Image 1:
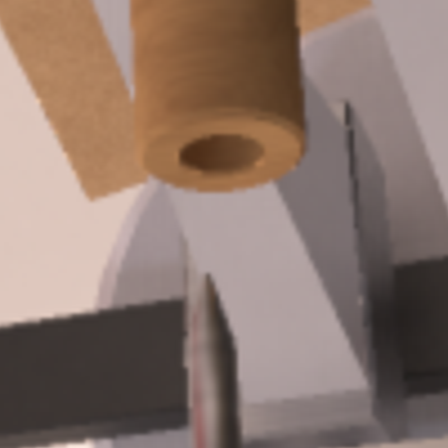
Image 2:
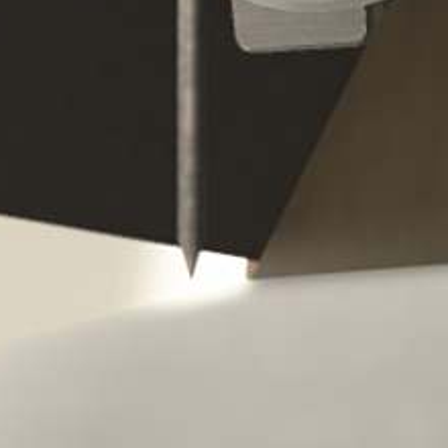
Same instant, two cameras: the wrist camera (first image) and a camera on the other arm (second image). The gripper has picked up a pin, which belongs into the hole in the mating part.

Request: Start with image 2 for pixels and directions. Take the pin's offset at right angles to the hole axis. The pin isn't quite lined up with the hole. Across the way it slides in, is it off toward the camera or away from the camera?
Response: toward
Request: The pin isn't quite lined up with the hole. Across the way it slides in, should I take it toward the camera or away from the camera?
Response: away
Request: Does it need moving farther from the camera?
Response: Yes.
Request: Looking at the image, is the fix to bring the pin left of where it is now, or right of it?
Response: The fix is to bring it right.
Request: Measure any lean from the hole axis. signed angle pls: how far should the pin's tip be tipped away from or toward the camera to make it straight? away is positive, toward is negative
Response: -3°
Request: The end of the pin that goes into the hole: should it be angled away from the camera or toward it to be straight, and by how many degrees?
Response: Toward the camera, 3°
